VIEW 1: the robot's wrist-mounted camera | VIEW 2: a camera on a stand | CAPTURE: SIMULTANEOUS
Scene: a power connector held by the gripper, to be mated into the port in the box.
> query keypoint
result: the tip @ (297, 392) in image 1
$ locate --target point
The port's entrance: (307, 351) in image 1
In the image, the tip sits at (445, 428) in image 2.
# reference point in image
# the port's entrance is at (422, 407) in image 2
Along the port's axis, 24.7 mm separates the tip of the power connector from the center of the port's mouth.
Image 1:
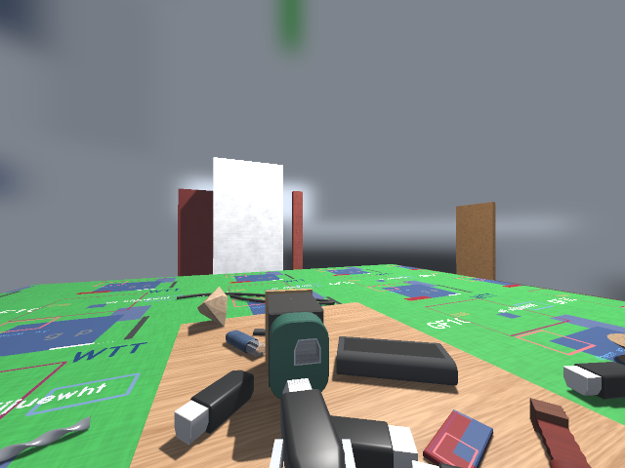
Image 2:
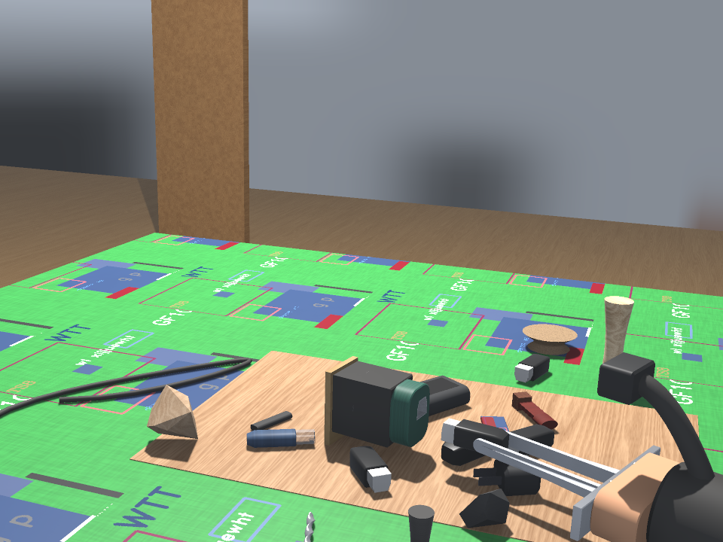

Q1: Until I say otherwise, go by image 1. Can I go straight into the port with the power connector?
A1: No. Move the power connector 11 mm right and 5 mm towards the camera. Then slide it straight in.
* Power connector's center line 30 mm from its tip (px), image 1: (309, 444)
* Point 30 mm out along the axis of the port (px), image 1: (318, 381)
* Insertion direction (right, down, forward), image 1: [-0.19, 0.01, 0.98]
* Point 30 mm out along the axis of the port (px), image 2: (457, 416)
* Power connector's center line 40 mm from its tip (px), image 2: (495, 441)
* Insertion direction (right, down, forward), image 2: [-0.86, -0.16, 0.49]
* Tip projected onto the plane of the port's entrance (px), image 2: (416, 420)
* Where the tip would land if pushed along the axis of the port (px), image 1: (292, 365)
